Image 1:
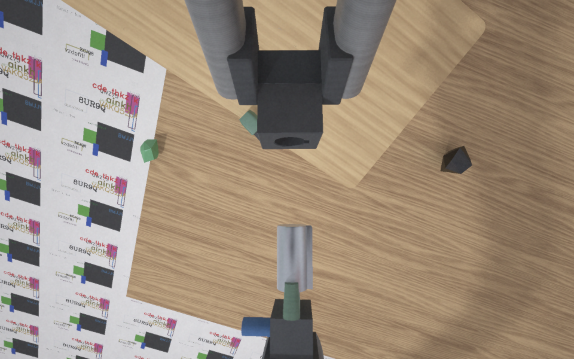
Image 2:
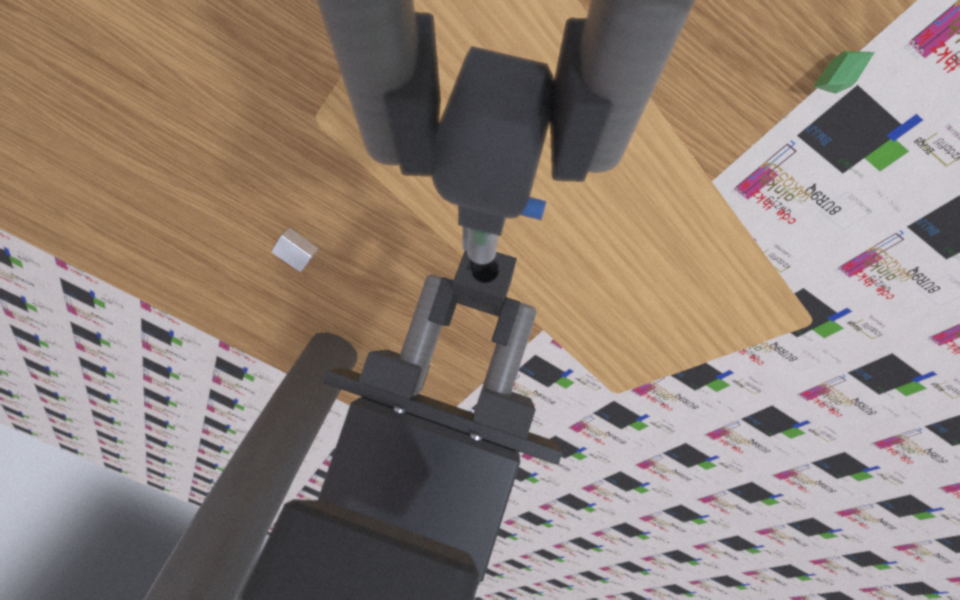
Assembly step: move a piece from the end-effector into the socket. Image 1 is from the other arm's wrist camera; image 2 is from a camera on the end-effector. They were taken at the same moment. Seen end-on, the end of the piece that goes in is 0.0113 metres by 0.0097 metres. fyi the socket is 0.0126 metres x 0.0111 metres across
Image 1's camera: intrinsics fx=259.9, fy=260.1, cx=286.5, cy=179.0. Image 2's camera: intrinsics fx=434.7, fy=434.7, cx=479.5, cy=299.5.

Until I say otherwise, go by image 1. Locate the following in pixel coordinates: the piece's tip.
[292, 225]
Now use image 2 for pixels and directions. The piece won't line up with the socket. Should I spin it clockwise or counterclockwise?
Spin it 3° clockwise.
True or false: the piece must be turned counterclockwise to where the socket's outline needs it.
False
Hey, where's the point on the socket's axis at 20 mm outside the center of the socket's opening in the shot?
[486, 249]
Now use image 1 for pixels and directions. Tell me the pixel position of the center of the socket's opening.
[289, 142]
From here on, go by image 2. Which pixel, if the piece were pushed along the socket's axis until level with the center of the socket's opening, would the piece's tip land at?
[480, 280]
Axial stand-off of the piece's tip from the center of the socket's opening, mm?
29.1 mm
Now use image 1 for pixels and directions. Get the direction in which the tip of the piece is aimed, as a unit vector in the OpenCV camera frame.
[0.00, -1.00, 0.08]
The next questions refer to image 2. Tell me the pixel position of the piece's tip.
[481, 251]
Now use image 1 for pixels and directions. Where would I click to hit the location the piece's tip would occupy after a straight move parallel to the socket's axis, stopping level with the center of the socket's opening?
[290, 137]
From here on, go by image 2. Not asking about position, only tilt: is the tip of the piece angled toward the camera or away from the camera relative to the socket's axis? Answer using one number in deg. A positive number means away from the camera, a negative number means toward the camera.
-5
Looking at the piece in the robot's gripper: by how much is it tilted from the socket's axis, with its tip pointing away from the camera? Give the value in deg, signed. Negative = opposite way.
-5
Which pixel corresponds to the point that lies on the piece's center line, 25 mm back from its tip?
[486, 210]
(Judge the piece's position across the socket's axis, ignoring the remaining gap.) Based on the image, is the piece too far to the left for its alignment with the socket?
Yes
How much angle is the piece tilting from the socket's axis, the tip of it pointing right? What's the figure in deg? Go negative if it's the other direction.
-2
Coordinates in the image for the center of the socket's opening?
[485, 269]
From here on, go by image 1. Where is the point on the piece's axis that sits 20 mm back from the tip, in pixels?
[292, 289]
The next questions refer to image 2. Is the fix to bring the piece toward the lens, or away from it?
Away from the lens, 4.6 mm.
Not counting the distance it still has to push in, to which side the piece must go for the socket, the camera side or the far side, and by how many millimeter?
To the far side, 4.6 mm.
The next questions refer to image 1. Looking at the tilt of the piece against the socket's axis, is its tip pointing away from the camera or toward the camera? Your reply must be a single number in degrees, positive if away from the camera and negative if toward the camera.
-5
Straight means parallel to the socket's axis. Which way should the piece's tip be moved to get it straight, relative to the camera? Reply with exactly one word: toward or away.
away
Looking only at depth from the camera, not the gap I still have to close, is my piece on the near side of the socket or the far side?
It's on the near side.
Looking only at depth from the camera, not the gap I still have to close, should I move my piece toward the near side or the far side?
Toward the far side.
